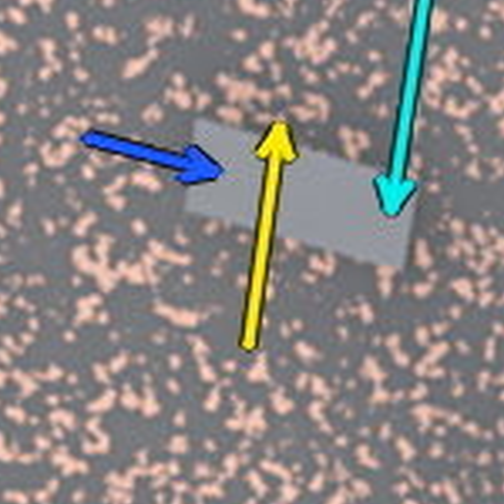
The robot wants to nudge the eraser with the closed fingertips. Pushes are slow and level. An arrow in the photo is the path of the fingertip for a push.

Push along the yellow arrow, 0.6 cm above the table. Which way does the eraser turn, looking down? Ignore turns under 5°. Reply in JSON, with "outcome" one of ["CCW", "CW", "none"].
{"outcome": "CW"}

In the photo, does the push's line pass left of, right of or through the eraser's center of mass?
Left of it

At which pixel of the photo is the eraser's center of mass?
[308, 197]

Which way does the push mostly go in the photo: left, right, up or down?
up

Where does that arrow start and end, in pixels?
From [248, 345] to [279, 128]
